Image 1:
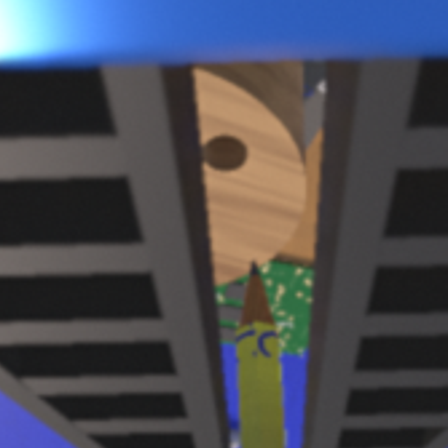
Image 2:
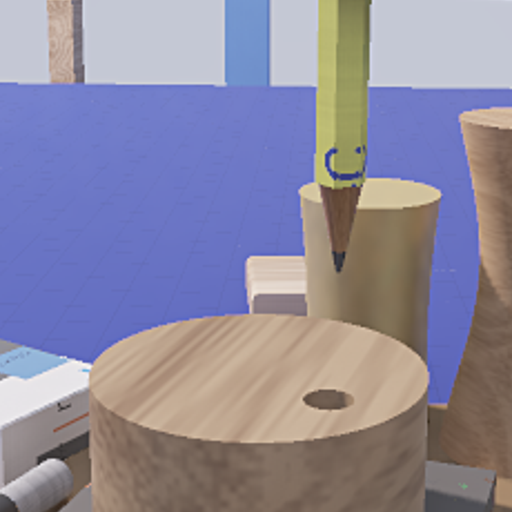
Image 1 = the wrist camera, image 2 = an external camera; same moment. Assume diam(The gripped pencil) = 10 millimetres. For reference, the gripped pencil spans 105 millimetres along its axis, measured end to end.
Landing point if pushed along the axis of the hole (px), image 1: [252, 151]
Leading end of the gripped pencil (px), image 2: [338, 272]
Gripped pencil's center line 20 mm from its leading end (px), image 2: [340, 171]
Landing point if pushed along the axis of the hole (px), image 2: [336, 411]
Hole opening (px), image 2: [328, 399]
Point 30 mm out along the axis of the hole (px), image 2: [331, 257]

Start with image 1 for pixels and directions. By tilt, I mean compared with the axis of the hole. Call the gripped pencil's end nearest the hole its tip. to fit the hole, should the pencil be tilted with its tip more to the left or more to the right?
right

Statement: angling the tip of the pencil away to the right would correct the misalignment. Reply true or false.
true
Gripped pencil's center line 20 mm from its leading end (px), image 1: [258, 343]
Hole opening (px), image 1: [224, 153]
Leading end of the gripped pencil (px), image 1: [253, 261]
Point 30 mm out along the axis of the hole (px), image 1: [225, 268]

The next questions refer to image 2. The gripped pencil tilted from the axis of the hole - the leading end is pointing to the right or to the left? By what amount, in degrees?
0.3 degrees left

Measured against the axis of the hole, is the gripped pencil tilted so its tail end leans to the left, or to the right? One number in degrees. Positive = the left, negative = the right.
-0.3
